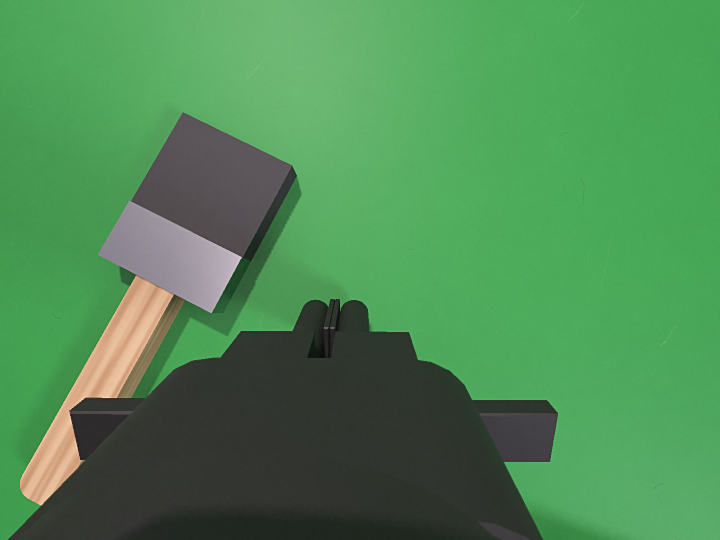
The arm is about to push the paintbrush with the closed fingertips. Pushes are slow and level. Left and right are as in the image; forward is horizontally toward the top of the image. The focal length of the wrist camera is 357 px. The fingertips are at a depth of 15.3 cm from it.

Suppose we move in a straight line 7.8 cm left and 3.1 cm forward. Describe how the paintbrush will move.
It slides, and turns counterclockwise by about 25° (seen from above).

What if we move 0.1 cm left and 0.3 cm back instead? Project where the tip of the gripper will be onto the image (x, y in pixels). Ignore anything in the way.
(332, 326)

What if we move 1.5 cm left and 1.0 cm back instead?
(299, 342)
